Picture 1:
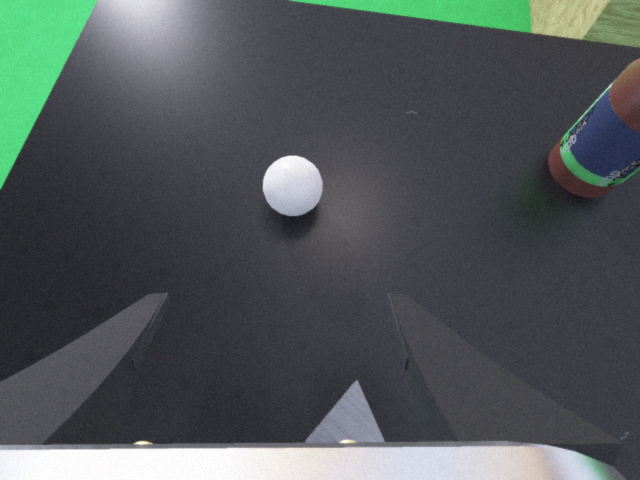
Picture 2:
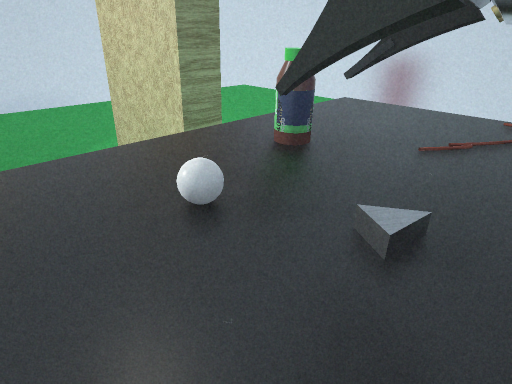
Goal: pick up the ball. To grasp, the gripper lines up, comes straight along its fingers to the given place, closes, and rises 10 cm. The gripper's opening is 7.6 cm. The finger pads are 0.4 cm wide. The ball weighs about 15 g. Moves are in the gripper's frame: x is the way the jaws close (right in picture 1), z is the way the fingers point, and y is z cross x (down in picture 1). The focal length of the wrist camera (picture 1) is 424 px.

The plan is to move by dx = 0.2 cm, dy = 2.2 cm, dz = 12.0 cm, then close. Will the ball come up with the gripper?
No

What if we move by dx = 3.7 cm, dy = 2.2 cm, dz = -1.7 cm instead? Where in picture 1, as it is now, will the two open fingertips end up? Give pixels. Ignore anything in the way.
[275, 379] and [497, 378]

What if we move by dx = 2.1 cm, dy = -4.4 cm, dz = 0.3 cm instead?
[219, 173] and [463, 176]
